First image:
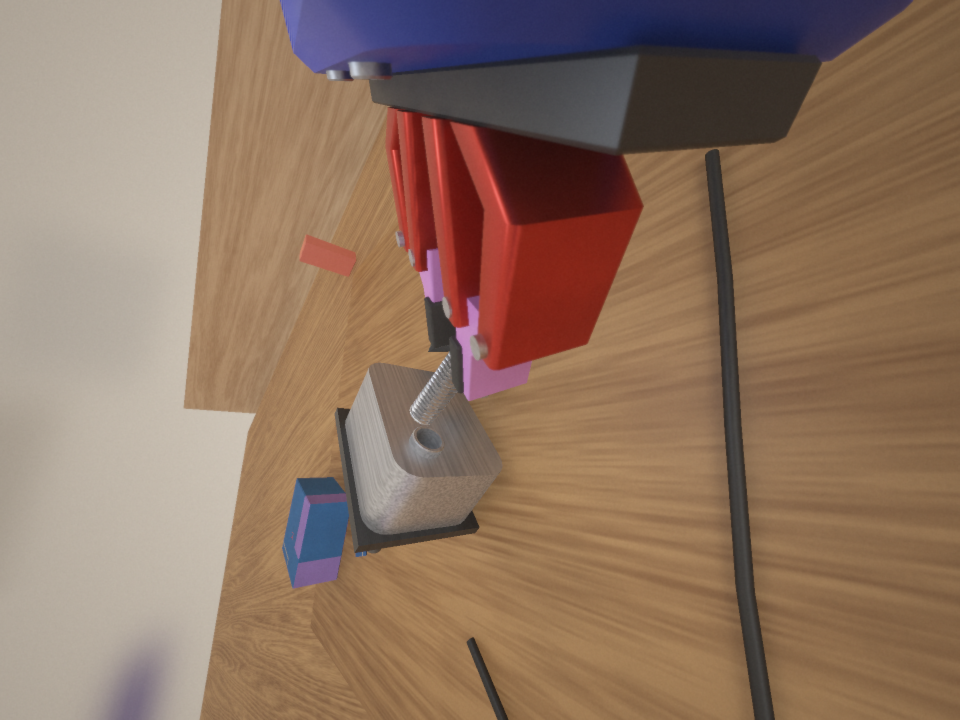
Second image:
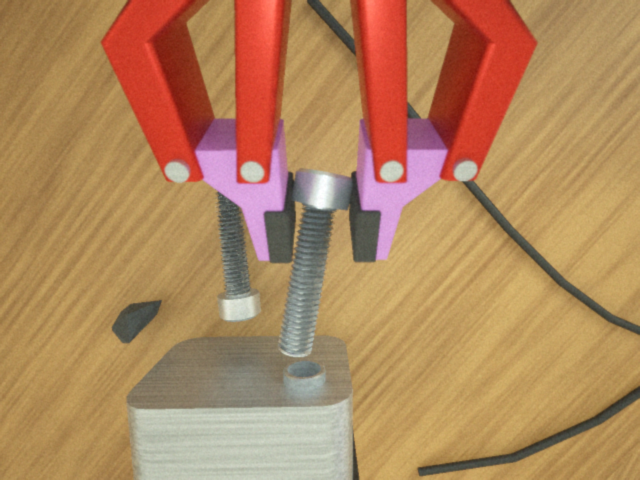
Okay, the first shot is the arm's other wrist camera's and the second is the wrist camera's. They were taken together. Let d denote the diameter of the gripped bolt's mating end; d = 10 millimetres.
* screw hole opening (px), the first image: x=429, y=438
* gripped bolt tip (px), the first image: x=422, y=414
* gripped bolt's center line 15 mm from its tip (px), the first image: x=442, y=386
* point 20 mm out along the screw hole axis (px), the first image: x=453, y=397
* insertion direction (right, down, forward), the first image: [-0.47, 0.79, 0.38]
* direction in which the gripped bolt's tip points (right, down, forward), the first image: [-0.53, 0.68, 0.51]
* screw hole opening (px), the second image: x=304, y=368
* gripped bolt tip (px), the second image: x=294, y=349
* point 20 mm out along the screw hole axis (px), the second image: x=303, y=305
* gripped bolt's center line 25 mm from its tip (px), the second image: x=309, y=264
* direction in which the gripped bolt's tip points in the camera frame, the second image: [-0.18, 0.97, 0.15]
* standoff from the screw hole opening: 9 mm
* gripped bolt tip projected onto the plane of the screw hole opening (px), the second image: x=295, y=380
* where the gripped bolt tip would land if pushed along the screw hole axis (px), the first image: x=411, y=432
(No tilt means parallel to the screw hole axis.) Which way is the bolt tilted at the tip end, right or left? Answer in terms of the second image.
Left
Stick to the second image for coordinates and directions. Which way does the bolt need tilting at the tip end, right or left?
Right
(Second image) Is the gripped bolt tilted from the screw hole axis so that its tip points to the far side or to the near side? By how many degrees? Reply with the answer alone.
1° to the far side
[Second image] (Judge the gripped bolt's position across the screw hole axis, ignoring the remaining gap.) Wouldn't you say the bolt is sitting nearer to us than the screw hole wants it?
Yes
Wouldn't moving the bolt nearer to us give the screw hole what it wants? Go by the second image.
No
